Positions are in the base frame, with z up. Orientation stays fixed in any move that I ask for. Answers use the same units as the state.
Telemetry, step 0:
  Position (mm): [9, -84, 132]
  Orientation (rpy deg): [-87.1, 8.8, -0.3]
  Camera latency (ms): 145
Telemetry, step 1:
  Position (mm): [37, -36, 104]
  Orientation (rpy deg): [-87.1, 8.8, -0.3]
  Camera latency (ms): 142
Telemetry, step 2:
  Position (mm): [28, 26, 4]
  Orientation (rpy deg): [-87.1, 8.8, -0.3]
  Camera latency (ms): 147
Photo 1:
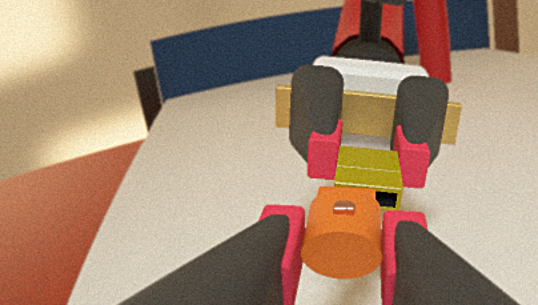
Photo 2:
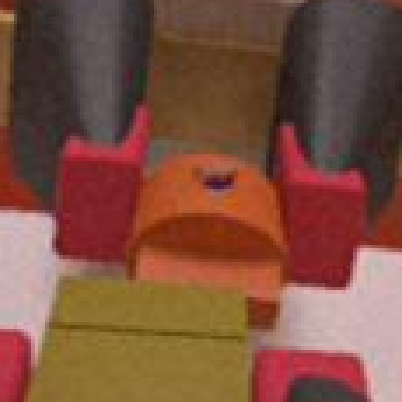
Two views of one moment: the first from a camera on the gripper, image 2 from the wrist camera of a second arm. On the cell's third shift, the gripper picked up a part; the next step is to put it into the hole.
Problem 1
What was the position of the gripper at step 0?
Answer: [9, -84, 132]
